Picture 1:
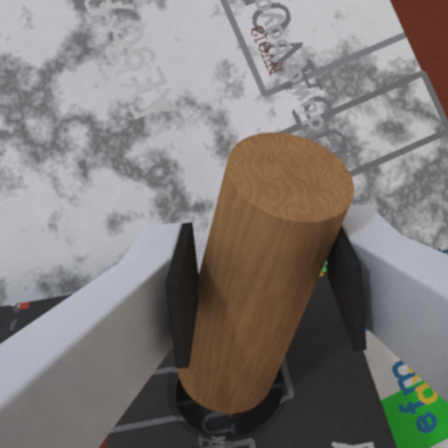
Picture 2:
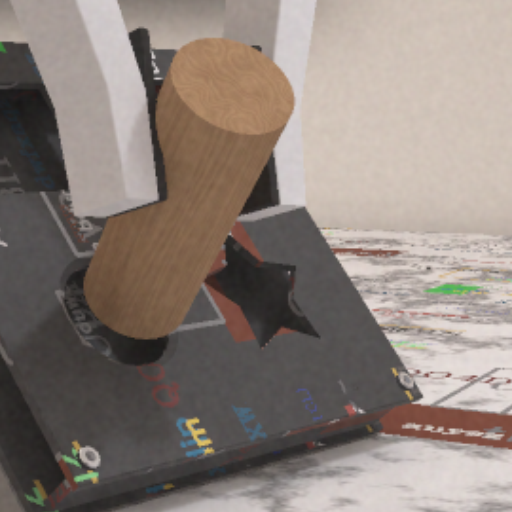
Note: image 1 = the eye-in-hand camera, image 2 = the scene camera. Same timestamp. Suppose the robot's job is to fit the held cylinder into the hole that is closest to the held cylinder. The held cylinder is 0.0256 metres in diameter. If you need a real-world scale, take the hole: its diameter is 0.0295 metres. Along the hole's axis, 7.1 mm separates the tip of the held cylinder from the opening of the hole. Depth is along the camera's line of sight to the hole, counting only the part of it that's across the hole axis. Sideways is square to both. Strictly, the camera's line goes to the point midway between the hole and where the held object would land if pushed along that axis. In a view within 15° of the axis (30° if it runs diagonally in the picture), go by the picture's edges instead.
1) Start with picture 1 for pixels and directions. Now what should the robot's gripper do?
Swing the held cylinder's tail end 15.9° left and 4.9° to the far side, pivoting on its tip. Then guide it straight in.
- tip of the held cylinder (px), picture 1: (226, 366)
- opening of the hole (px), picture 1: (228, 381)
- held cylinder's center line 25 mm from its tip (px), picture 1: (245, 308)
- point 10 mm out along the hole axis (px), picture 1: (225, 359)
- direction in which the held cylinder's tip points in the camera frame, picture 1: [-0.21, 0.76, 0.61]
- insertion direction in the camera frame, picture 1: [0.07, 0.80, 0.60]
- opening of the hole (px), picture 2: (120, 311)
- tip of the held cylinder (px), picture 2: (135, 294)
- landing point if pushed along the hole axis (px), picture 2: (120, 311)
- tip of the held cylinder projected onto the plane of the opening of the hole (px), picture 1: (228, 381)
